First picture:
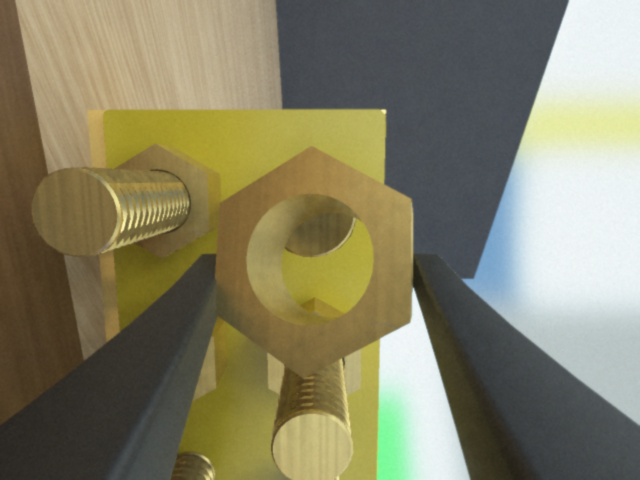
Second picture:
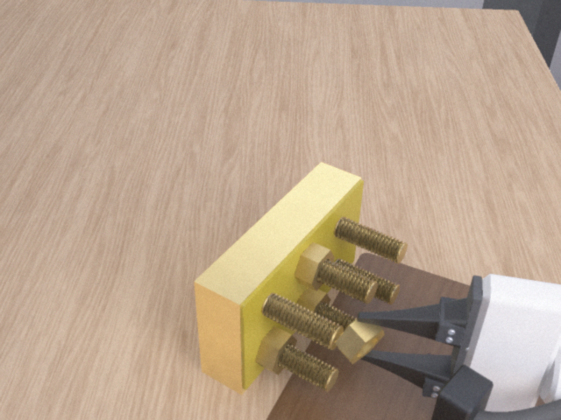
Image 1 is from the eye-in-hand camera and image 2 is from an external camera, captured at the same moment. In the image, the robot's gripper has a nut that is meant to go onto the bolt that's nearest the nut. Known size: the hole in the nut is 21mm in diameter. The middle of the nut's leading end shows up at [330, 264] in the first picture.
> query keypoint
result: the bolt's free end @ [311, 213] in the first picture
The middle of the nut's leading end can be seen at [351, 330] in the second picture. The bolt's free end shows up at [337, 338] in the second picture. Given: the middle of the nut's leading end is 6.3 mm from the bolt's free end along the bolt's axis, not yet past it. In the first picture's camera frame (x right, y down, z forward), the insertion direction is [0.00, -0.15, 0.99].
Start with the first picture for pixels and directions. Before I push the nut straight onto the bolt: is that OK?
Not yet. Swing the nut's tail end 14.1° right and 14.8° down in the image, pivoting on its leading end. Shift the nut 4 mm left and 10 mm up in the image. Then slide it straight on.
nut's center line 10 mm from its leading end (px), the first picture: [318, 261]
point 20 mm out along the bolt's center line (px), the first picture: [308, 223]
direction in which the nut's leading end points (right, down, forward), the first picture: [0.24, 0.11, 0.96]
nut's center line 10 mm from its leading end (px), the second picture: [361, 340]
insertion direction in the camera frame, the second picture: [-0.84, -0.36, 0.41]
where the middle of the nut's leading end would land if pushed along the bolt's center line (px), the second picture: [344, 326]
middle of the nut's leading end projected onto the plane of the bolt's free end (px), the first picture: [329, 258]
